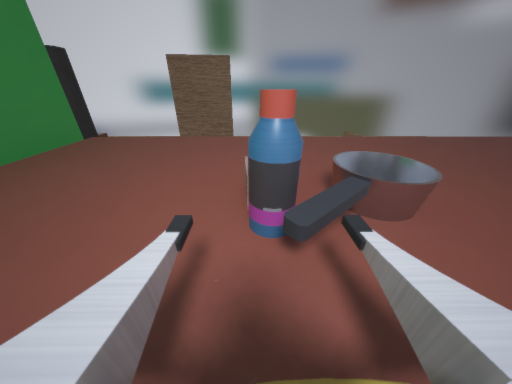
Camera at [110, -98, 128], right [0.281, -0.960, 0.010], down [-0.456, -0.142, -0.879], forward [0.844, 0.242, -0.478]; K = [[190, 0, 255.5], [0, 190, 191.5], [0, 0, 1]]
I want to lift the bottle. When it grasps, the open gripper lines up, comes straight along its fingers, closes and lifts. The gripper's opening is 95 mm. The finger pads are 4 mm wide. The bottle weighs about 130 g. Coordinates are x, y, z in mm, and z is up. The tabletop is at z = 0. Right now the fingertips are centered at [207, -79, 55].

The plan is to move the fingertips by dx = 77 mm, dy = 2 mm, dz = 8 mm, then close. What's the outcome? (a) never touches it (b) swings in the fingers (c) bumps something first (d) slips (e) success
e

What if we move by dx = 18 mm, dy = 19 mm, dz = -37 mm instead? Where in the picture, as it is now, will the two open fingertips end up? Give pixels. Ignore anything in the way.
[191, 239] and [305, 238]

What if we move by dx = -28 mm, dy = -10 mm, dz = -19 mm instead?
[185, 279] and [358, 278]

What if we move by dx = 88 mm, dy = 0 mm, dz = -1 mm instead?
[241, 170] and [332, 171]
